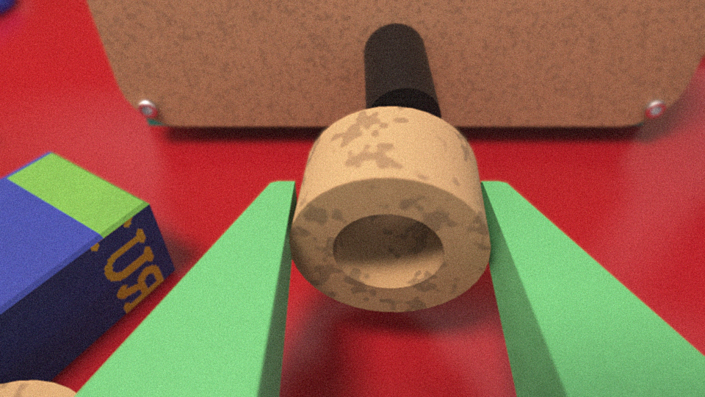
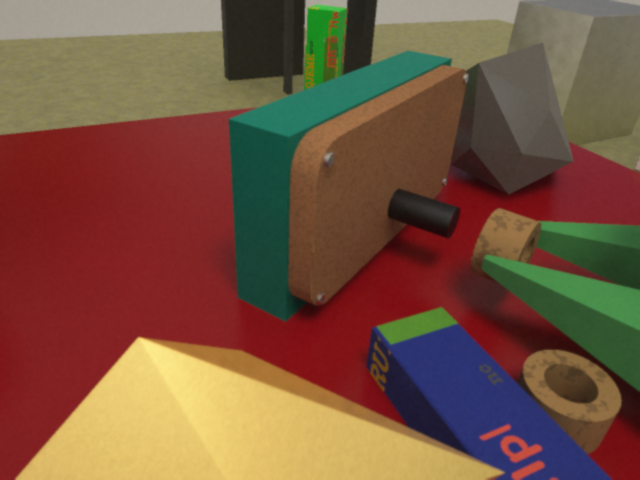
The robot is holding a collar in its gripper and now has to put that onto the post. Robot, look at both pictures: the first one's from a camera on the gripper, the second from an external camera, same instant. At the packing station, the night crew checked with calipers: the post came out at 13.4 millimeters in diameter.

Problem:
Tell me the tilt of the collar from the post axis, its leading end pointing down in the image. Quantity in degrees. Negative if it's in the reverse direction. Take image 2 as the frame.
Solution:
-2
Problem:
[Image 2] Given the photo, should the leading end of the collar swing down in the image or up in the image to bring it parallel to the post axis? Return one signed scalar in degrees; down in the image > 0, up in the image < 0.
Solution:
+2
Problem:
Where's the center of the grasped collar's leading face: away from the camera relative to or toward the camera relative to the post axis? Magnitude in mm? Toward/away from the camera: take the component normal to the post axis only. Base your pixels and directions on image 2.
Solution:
toward, 2 mm
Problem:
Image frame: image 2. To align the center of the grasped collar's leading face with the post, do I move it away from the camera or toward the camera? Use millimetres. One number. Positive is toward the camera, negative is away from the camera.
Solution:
-2
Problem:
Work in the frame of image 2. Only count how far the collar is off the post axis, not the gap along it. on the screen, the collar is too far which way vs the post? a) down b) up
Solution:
a
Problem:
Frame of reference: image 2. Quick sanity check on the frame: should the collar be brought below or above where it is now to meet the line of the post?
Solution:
Above
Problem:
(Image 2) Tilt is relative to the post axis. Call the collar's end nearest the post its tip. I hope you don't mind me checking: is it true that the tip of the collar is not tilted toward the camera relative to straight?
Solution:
Yes
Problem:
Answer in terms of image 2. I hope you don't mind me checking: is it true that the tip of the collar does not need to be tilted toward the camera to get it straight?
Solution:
No
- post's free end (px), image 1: (403, 121)
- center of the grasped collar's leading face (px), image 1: (390, 178)
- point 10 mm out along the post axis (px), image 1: (408, 155)
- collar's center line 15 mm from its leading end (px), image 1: (387, 250)
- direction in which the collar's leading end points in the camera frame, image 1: [0.08, -0.67, 0.73]
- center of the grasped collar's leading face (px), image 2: (486, 240)
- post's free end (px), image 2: (453, 223)
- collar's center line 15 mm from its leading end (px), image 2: (524, 255)
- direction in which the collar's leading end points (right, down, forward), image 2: [-0.79, -0.36, 0.50]
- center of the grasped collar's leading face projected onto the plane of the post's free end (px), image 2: (450, 228)
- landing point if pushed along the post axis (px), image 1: (385, 126)
